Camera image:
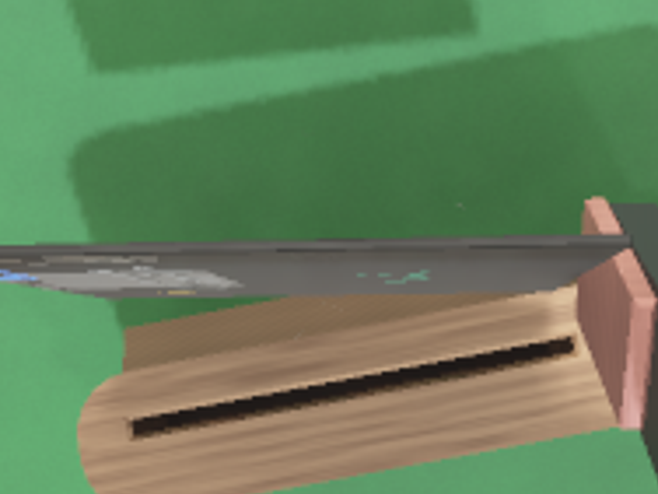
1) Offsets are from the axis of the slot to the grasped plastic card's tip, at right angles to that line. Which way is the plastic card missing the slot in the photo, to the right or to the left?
It's missing it to the left.
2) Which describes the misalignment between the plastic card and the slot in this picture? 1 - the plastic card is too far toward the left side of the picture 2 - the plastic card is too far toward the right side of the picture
1
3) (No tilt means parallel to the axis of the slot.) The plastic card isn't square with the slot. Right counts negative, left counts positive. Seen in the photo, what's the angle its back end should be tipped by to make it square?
-2°
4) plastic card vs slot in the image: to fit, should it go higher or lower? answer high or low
low
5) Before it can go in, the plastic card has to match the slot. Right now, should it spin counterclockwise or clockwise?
counterclockwise
